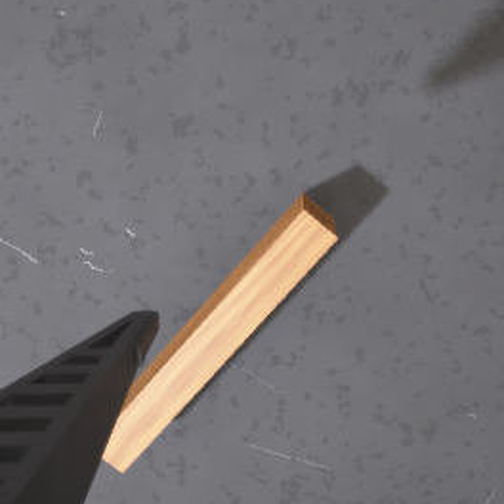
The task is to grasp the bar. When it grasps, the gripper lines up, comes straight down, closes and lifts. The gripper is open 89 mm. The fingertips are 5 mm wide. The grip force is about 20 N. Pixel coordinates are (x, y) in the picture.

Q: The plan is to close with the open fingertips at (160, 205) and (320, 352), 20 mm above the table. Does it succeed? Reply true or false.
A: true
